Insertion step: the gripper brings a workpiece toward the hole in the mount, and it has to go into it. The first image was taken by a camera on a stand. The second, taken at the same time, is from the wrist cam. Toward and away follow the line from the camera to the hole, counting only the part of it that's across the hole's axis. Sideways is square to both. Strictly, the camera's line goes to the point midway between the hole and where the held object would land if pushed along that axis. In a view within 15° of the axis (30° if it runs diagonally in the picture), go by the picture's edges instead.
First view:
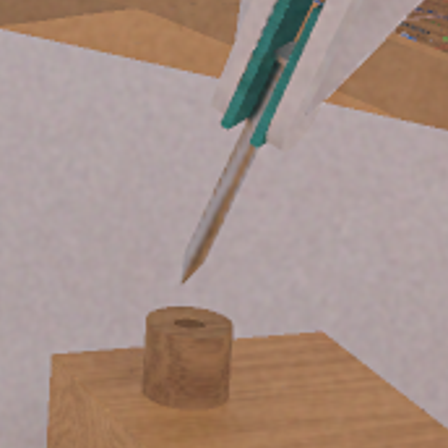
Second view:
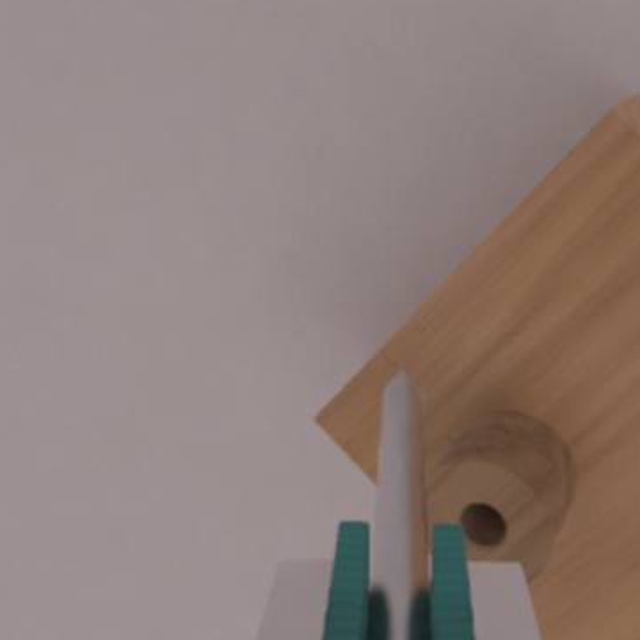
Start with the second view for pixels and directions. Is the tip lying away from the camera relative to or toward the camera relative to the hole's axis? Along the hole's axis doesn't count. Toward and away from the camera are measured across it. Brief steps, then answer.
The second view: tip at (403, 371), hole at (482, 526)
The first view: tip at (182, 283), hole at (189, 322)
Let g be the gap along the axis, d the offset away from the second view's camera, and s the offset to the right in the second view
s ≈ -16.4 mm
In the second view it looks -9.2 mm out along the axis: 0.58 g + 0.81 d + 0.12 s = -9.2
In the first view it looks 7.0 mm out along the axis: 0.93 g - 0.21 d - 0.29 s = 7.0
Solving: g = 0.3 mm, d = -9.2 mm
Answer: toward

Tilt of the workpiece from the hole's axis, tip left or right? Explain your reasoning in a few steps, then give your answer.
Tip at (403, 371)
30 mm back along its center line: (400, 542)
If it were straight, that would be at (255, 514)
The difference has a component of 133.5 px right
At about 13.55 px/mm, that's 133.5 / 13.55 = 9.9 mm
Its rear end leans asin(9.9 / 30) = 19° that way, so its tip points left
Answer: left

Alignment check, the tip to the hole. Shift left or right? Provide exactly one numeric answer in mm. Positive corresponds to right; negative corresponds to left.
16.4
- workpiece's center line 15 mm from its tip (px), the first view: (213, 217)
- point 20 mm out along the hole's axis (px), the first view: (196, 214)
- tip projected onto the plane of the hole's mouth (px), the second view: (404, 370)
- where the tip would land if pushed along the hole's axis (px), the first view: (182, 284)

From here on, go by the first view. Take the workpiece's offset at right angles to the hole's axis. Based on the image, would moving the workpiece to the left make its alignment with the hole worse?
Yes

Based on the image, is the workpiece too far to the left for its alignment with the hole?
Yes
